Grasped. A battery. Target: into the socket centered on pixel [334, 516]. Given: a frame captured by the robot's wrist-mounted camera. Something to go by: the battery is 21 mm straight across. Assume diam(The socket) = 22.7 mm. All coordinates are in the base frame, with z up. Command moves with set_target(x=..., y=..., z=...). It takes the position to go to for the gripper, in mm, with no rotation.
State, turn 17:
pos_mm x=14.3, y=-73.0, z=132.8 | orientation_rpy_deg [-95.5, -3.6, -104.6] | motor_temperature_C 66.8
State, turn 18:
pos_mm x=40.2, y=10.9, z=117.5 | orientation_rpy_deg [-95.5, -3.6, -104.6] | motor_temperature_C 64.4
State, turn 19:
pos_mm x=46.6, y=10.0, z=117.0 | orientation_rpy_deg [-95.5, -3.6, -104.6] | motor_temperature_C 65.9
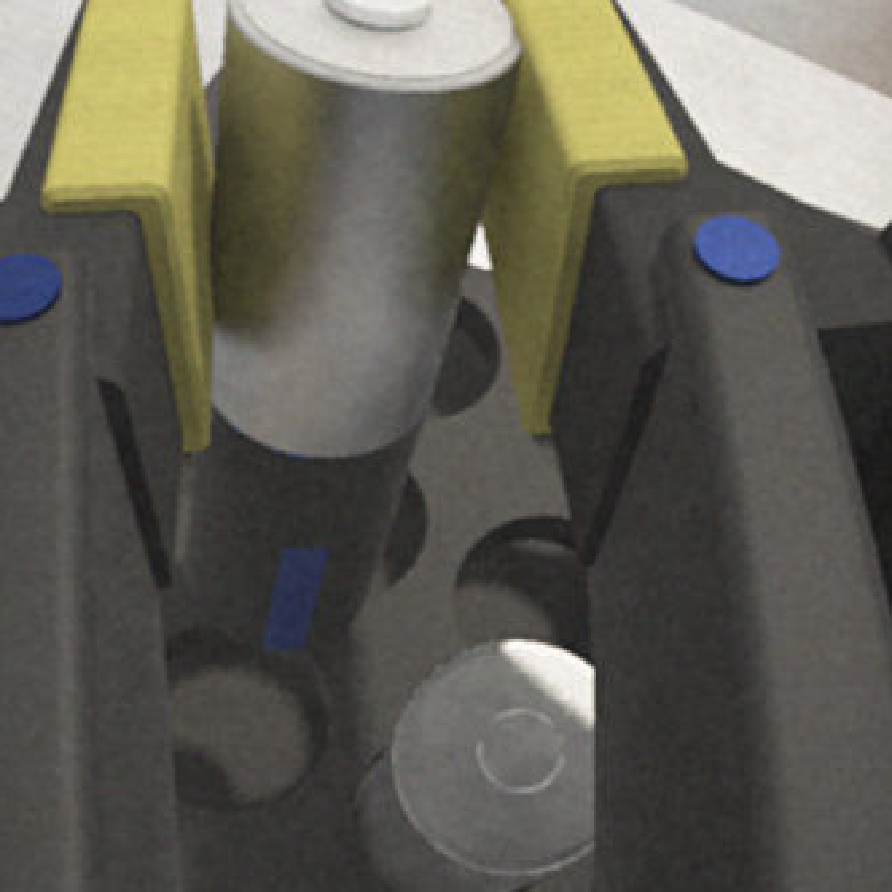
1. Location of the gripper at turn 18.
x=40.2, y=10.9, z=117.5

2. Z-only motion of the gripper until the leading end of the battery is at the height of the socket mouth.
set_target(x=46.6, y=10.0, z=112.7)

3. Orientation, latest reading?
[-95.5, -3.6, -104.6]
